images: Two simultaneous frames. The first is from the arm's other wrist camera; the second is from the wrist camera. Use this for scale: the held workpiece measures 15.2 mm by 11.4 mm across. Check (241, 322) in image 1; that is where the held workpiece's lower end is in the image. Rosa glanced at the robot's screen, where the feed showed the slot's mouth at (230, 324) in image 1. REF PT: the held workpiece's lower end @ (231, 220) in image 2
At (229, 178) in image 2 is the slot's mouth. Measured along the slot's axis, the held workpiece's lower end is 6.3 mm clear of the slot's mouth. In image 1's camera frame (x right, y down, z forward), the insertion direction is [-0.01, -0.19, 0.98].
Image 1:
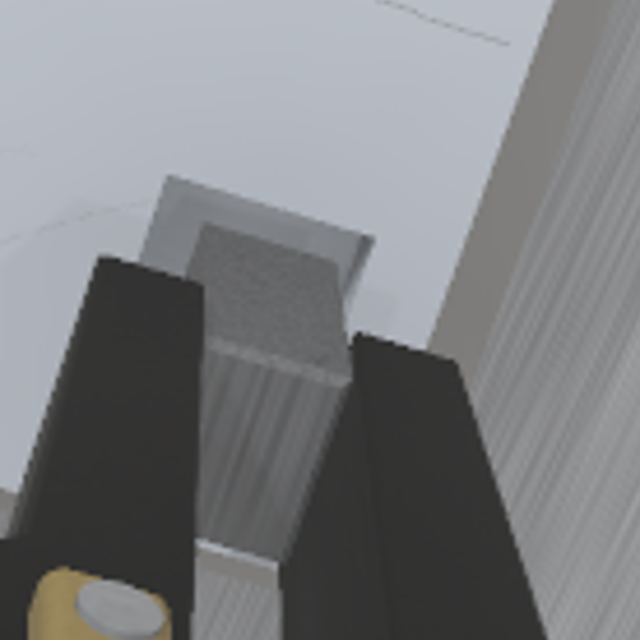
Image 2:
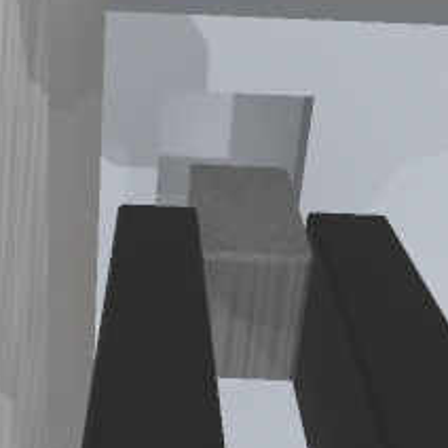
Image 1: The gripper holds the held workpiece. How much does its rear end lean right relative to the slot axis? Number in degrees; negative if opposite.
0
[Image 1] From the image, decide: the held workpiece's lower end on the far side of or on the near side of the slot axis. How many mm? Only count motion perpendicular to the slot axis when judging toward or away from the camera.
Near side, 2.9 mm
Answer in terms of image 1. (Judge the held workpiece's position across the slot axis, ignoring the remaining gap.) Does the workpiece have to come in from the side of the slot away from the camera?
No
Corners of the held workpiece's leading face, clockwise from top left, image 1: (209, 228), (325, 264), (272, 414), (157, 379)
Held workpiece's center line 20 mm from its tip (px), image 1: (243, 429)
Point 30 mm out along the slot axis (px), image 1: (229, 490)
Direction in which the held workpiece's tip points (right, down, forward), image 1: [-0.01, -0.18, 0.98]
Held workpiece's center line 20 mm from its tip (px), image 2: (245, 302)
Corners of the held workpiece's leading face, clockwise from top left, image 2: (195, 167), (279, 170), (266, 271), (187, 268)
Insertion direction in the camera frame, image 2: [0.02, -0.50, 0.87]
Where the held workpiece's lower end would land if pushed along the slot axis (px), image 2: (228, 200)
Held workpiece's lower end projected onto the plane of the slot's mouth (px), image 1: (240, 292)
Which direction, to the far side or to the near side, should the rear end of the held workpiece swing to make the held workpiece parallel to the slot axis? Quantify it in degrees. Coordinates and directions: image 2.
0°
